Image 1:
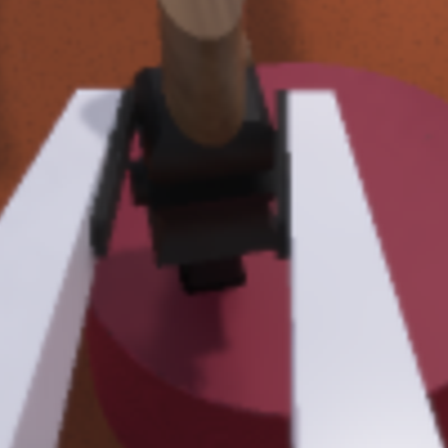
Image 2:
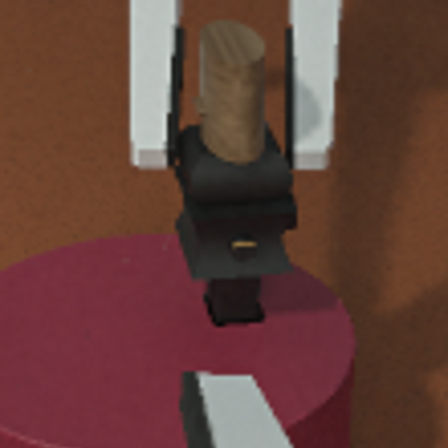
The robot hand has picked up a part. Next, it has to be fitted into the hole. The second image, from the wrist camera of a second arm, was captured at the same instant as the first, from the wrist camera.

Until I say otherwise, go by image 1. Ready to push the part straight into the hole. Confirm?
Yes. It's lined up and straight, so guide it straight in.

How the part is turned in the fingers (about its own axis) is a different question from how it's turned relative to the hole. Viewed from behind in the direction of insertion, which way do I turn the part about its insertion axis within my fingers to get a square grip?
Clockwise

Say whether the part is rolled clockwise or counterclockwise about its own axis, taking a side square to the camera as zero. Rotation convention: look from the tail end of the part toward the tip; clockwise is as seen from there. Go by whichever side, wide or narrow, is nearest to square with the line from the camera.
Counterclockwise
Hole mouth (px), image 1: (208, 258)
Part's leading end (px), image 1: (210, 257)
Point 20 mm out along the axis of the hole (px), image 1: (205, 176)
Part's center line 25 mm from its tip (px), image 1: (206, 152)
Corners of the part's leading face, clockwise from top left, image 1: (180, 236), (229, 229), (241, 280), (190, 287)
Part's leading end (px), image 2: (232, 305)
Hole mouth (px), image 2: (233, 306)
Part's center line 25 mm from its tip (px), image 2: (232, 195)
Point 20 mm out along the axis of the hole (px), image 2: (233, 218)
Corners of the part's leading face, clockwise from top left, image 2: (207, 293), (247, 289), (258, 318), (216, 322)
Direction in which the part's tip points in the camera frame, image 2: [0.06, 0.81, 0.59]
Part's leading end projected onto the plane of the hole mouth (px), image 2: (232, 306)
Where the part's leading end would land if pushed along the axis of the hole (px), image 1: (210, 258)
